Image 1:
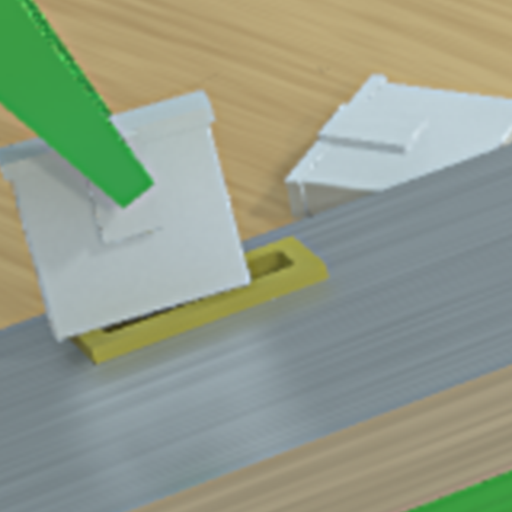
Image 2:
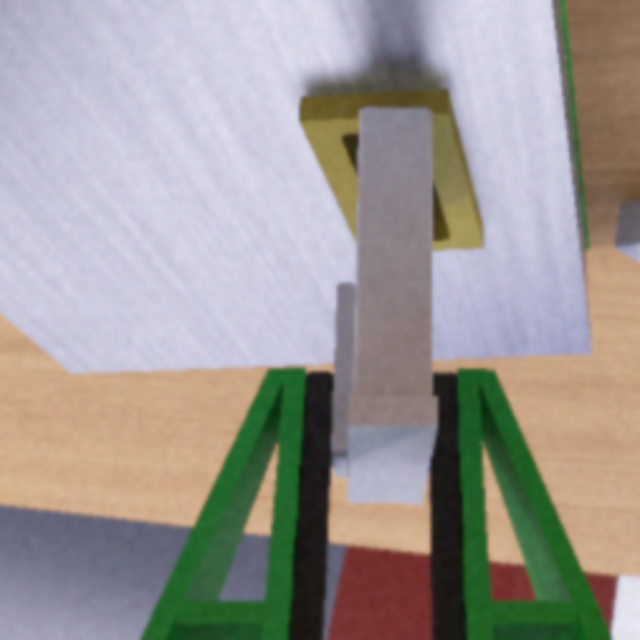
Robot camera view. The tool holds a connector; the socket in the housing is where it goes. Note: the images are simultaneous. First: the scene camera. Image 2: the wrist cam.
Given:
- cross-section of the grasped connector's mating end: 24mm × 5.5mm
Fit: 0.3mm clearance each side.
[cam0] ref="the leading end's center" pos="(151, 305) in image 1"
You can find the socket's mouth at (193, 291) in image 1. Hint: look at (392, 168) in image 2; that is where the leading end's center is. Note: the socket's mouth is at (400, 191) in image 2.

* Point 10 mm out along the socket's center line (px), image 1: (173, 217)
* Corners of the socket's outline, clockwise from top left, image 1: (89, 318), (279, 249), (296, 264), (105, 334)
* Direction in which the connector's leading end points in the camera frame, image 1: [0.16, 0.91, 0.39]
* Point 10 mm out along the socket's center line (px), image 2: (398, 306)
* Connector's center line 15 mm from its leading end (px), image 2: (389, 350)
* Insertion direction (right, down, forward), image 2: [0.00, -0.86, 0.50]
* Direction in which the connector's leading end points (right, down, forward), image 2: [0.00, -0.86, 0.50]
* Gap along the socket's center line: 0 mm
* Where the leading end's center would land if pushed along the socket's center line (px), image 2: (392, 166)
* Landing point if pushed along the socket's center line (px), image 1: (151, 306)
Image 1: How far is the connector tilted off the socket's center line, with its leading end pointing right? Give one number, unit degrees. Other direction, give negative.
0.0
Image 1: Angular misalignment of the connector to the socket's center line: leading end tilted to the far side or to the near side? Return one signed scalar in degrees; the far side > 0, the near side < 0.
0.0
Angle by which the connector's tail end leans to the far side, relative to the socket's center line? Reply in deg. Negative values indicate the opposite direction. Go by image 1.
0.0
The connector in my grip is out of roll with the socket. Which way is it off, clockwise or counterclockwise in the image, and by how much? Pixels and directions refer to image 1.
Clockwise, by 9.6°.
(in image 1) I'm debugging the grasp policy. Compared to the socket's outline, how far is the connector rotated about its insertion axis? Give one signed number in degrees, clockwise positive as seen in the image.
9.6°
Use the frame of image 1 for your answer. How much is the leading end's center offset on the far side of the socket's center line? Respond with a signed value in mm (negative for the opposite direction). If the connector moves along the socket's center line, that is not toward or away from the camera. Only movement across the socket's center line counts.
-1
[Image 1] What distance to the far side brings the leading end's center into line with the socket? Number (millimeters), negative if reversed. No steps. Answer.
1
